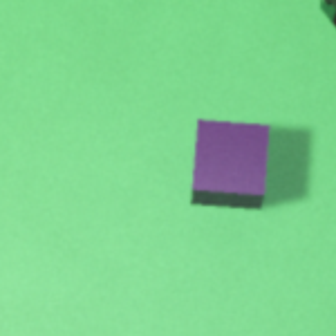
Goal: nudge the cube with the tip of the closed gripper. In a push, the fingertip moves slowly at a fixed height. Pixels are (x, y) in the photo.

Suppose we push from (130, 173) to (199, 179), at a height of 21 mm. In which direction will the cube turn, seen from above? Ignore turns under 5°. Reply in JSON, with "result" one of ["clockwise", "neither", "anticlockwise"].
{"result": "anticlockwise"}
